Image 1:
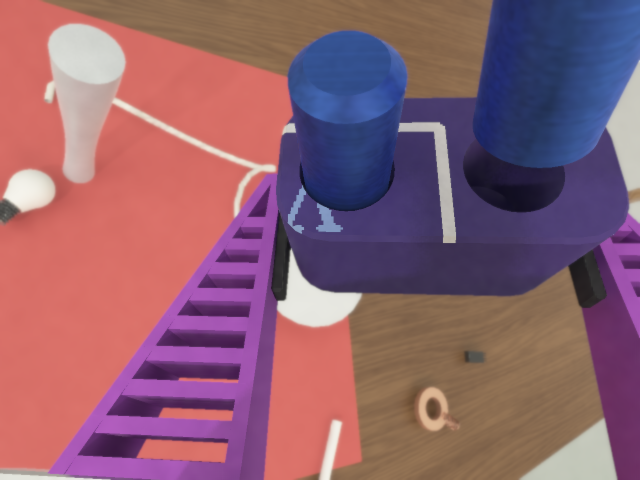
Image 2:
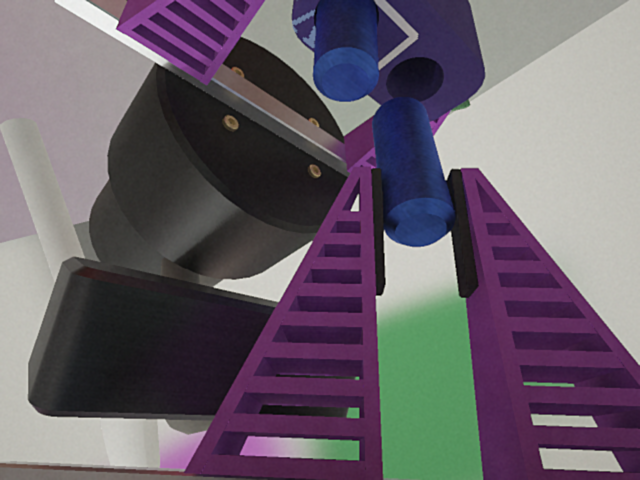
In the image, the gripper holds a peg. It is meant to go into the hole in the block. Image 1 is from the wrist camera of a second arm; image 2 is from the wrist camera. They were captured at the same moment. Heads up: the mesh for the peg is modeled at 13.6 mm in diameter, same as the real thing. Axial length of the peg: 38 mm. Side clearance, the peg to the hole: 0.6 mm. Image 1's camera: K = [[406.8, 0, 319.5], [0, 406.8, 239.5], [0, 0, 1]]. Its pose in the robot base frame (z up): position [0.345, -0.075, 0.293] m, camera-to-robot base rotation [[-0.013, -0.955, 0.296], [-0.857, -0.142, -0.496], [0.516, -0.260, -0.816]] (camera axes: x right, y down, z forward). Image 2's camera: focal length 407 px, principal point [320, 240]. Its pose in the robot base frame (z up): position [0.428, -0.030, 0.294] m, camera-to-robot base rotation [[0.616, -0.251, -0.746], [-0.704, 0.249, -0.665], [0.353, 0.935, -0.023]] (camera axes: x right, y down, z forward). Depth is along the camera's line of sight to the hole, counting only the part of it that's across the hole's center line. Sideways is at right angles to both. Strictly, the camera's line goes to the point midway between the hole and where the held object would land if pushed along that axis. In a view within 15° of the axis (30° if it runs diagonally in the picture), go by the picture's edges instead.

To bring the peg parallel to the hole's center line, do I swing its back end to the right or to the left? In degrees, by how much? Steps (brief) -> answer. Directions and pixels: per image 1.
Tip at [529, 137]
10 mm back along its center line: [553, 62]
If it were straight, that would be at [571, 73]
The difference has a component of 21.3 px to the left
At about 10.55 px/mm, that's 21.3 / 10.55 = 2.0 mm
Its back end leans asin(2.0 / 10) = 12° that way, so its tip points to the right
Answer: right, 12°
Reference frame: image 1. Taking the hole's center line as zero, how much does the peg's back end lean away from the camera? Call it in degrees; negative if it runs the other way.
+4
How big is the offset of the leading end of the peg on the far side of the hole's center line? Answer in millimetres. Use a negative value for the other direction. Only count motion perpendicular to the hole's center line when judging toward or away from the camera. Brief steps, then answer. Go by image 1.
Image 1: tip at [529, 137], hole at [513, 168]
Image 2: tip at [398, 117], hole at [414, 81]
Let g be the gap along the axis, d the offset away from image 1's camera, and s the offset to the right in image 1
s ≈ -0.5 mm
In image 1 it looks 4.0 mm out along the axis: 0.63 g + 0.78 d = 4.0
In image 2 it looks -4.7 mm across the axis (right is positive): 1.0 d - 0.04 s = -4.7
Solving: g = 12.2 mm, d = -4.7 mm
Answer: -4.7
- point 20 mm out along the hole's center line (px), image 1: [583, 64]
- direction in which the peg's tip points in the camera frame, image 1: [0.18, 0.55, 0.82]
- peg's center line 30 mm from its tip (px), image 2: [414, 200]
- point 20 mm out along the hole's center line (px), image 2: [420, 139]
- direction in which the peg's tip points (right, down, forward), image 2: [0.02, -0.76, 0.65]
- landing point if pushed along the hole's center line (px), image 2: [396, 83]
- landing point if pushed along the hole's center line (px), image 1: [495, 189]
